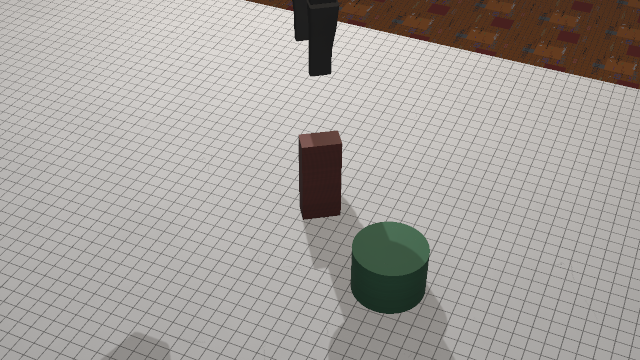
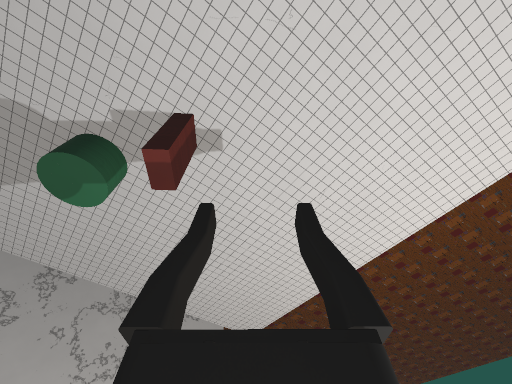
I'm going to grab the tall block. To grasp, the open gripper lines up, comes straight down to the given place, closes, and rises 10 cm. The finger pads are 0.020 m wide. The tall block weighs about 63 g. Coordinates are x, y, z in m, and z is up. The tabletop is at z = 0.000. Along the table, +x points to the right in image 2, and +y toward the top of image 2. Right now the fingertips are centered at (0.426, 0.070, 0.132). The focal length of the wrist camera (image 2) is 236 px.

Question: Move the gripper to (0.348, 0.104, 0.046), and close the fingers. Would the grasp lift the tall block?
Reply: Yes.

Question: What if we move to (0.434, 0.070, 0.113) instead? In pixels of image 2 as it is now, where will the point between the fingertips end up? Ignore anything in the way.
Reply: (265, 197)

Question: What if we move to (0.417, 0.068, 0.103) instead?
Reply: (244, 192)

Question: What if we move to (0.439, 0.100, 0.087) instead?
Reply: (272, 146)

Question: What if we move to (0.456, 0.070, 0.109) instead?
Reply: (294, 194)
